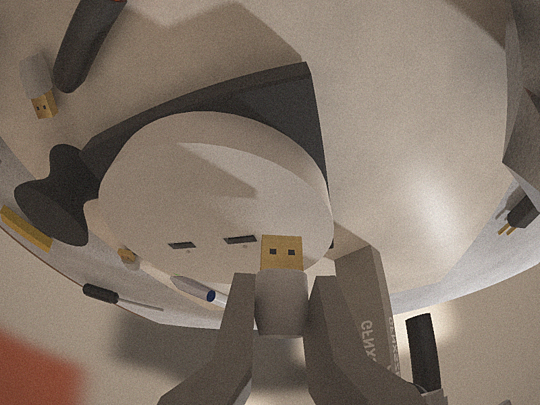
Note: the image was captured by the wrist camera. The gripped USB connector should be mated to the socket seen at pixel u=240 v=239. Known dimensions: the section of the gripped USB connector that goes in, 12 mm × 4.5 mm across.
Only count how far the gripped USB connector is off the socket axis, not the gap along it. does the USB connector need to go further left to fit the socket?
yes

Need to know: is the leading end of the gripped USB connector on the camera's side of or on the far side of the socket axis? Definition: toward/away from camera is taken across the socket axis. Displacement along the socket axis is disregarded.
Camera's side

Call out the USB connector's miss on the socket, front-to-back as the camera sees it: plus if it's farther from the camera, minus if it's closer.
-15 mm

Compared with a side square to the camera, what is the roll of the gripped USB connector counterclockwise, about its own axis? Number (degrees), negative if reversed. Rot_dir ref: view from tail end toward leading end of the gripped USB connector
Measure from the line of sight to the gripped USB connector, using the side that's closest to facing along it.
-7

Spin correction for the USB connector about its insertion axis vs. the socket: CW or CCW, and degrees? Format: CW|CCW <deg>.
CCW 19

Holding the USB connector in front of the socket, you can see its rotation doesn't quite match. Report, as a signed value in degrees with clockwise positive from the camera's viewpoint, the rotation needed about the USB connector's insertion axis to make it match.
-19 degrees

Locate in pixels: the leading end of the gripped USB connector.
[281, 238]

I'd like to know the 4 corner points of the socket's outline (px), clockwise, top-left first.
[222, 238], [253, 234], [257, 241], [227, 244]

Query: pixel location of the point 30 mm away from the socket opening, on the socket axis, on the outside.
[233, 318]

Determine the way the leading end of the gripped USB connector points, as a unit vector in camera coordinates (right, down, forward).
[0.02, -0.76, 0.65]

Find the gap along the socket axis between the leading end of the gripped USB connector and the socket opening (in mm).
8 mm

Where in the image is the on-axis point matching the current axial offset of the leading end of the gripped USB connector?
[238, 258]

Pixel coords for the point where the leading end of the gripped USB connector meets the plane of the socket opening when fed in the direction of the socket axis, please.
[281, 217]

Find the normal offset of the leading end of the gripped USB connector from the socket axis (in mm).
21 mm
